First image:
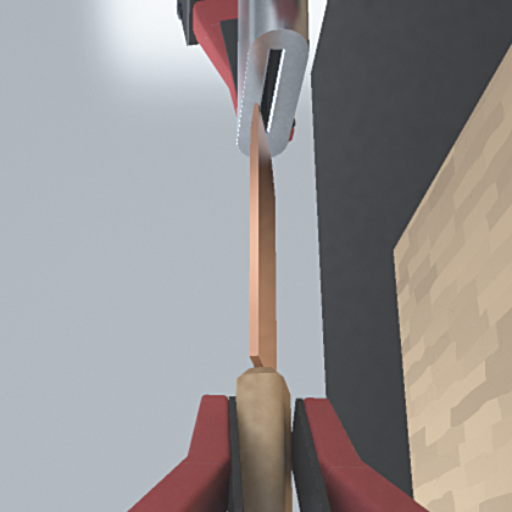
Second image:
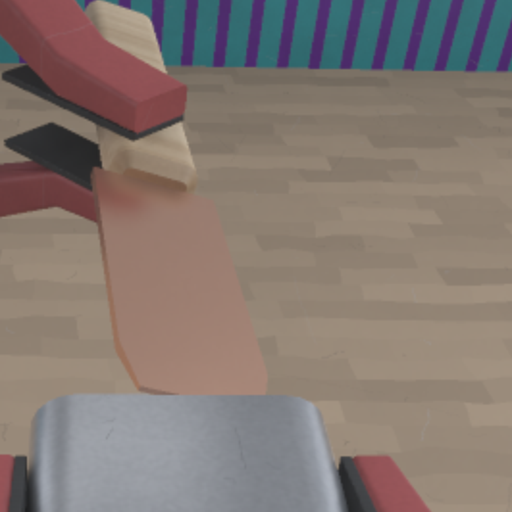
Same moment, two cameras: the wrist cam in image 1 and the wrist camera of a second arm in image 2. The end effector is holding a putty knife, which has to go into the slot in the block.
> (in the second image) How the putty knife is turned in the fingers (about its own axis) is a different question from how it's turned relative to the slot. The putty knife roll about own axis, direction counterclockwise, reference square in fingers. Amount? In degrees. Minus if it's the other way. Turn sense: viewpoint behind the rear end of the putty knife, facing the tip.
16

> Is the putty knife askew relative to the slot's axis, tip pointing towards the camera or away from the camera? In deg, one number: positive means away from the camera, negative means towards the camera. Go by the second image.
1

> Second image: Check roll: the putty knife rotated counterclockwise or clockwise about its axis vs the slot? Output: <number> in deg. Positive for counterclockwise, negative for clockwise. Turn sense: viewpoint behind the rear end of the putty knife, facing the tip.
17

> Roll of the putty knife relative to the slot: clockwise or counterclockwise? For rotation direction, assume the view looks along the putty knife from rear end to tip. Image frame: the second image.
Counterclockwise

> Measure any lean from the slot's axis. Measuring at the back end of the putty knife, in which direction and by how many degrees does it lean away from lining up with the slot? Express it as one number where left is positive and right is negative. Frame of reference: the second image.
+3°

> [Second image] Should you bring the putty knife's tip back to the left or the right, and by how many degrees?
The left, 3°
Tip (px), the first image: [263, 133]
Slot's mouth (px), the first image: [268, 94]
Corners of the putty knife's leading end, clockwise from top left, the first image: [254, 103], [258, 102], [271, 160], [268, 160]
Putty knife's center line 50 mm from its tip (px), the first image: [264, 354]
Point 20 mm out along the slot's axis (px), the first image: [269, 182]
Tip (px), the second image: [201, 402]
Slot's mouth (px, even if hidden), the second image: [159, 428]
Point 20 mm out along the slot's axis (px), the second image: [151, 332]
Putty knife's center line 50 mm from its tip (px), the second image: [156, 202]
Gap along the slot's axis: 4.7 mm
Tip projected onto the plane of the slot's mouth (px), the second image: [205, 426]
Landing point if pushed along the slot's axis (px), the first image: [263, 113]

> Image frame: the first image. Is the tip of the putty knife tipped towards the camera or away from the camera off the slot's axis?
Away

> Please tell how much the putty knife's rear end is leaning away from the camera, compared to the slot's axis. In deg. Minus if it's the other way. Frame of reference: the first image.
-3
